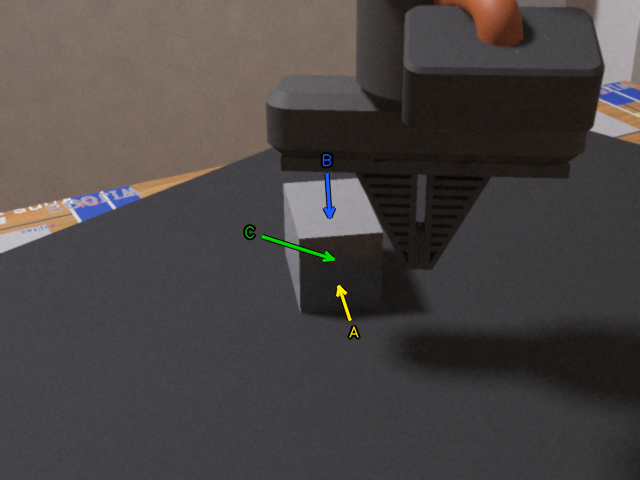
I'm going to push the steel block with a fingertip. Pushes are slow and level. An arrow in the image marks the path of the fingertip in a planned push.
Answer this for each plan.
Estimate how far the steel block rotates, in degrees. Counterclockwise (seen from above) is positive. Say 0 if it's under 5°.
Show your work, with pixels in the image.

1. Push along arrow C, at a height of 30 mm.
Center of mass: (330, 243)
Path: (262, 236) to (332, 259)
Looking along the push, its line passes 29 mm right of the center of mass.
Pushing on the right turns it counterclockwise.
Answer: 30
